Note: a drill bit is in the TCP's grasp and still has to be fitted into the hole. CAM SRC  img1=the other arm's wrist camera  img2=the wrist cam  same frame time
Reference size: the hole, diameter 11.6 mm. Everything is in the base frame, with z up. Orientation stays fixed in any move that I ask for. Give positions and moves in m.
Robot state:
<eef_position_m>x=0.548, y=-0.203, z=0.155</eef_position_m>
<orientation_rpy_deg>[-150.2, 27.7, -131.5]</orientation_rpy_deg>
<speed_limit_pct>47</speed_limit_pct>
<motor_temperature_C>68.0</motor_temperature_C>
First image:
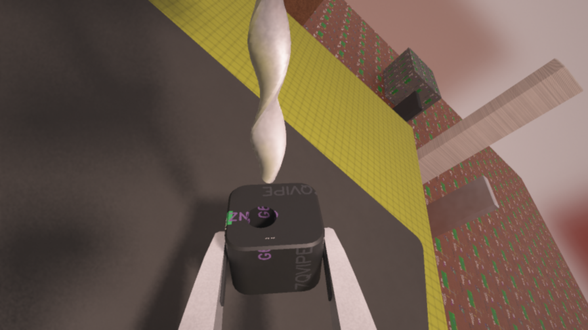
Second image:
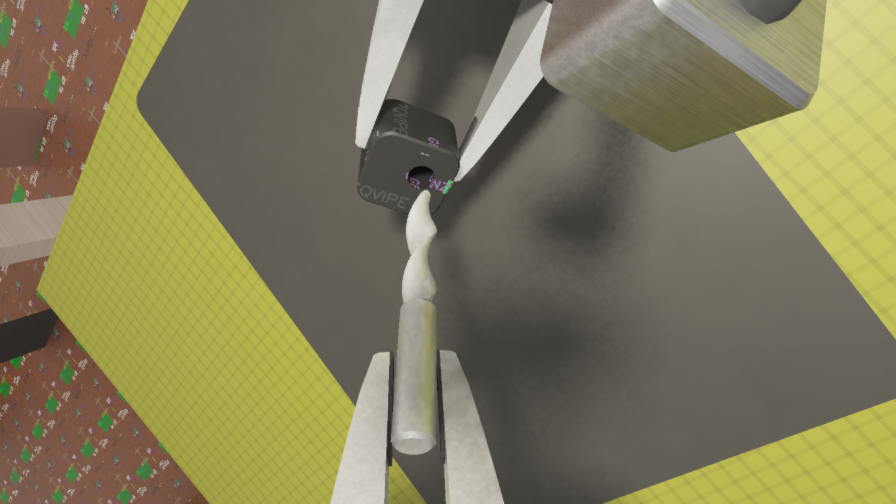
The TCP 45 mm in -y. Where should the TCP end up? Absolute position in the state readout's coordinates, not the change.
x=0.548, y=-0.248, z=0.155
